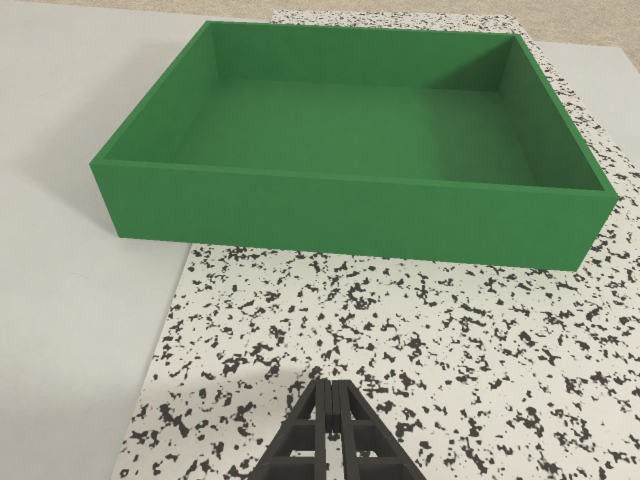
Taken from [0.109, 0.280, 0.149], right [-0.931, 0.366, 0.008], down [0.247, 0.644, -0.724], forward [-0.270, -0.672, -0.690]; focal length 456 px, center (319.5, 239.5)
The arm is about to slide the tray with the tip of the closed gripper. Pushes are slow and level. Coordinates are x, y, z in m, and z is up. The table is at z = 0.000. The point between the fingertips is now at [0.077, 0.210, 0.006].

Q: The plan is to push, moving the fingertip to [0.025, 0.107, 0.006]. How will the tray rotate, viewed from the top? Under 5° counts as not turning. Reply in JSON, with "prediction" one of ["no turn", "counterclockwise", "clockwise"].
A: {"prediction": "no turn"}
